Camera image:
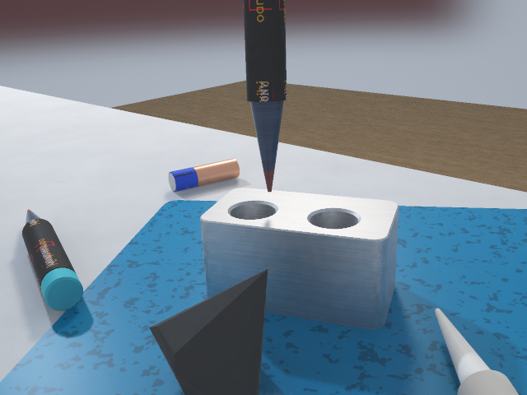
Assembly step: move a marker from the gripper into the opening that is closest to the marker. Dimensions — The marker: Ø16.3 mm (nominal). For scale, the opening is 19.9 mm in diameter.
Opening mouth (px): [252, 209]
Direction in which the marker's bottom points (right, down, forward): [0.03, 0.97, 0.25]
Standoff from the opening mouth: 8 mm
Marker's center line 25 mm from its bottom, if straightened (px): [267, 134]
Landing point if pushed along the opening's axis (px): [270, 209]

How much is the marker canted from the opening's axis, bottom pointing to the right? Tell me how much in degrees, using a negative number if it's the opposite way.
-1

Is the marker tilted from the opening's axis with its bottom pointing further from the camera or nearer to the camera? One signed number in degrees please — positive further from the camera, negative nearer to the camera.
-7
